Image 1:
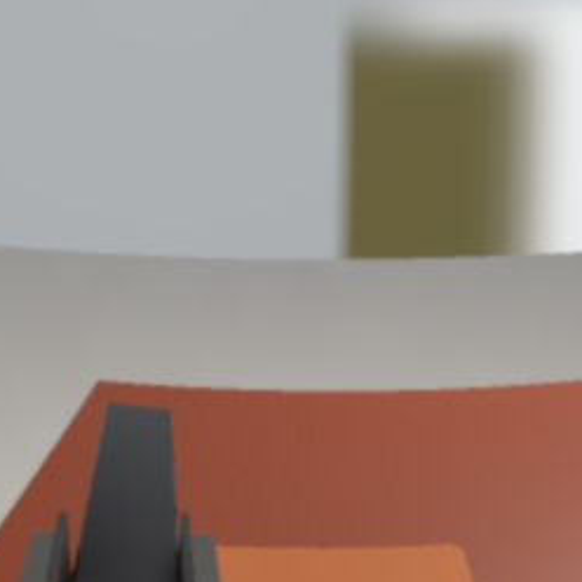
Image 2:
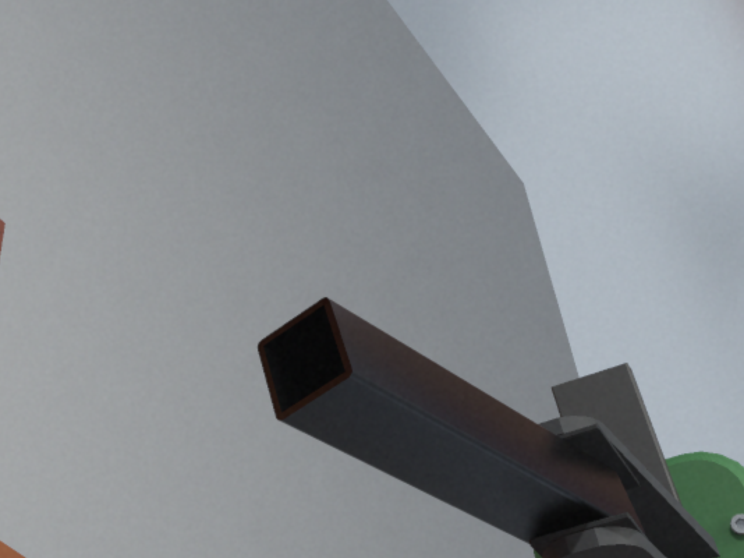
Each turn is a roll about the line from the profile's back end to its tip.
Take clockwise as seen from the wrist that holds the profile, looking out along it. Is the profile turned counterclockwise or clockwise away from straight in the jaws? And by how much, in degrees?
7 degrees clockwise

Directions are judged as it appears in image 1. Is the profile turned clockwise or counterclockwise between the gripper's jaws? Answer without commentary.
Clockwise
